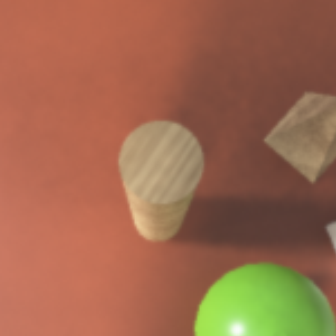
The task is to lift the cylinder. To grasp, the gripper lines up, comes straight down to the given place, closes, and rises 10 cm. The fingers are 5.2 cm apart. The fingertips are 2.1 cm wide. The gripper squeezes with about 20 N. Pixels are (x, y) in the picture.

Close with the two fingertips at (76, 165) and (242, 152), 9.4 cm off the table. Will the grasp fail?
No
